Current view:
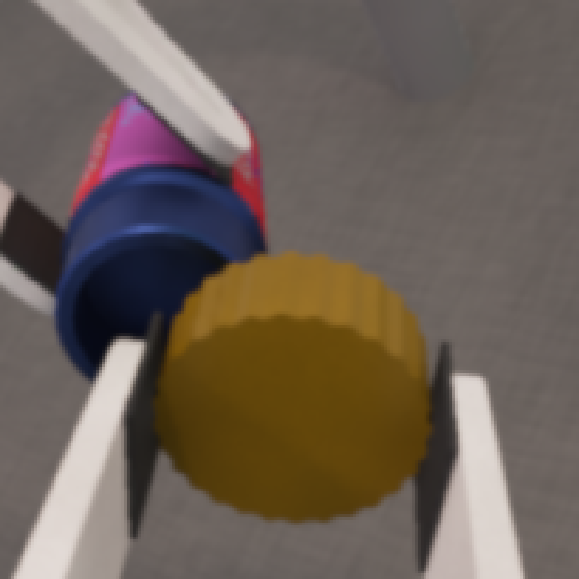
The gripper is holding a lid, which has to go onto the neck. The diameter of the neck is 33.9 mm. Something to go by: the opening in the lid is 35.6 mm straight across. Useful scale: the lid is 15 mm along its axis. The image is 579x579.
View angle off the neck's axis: 30°
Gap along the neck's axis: 10.1 mm
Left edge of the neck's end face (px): (58, 323)
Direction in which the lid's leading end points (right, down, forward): [0.11, -0.64, 0.76]

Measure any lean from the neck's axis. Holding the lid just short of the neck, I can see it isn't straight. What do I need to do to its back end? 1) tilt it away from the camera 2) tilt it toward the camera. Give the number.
2

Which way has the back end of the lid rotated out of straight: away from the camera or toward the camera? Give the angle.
Away from the camera, 6°
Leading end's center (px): (296, 362)
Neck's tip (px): (158, 323)

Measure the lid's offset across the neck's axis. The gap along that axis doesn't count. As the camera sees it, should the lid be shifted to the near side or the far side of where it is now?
the near side
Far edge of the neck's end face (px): (162, 405)
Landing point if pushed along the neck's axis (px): (293, 329)
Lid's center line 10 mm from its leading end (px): (292, 405)
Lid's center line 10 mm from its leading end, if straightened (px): (301, 399)
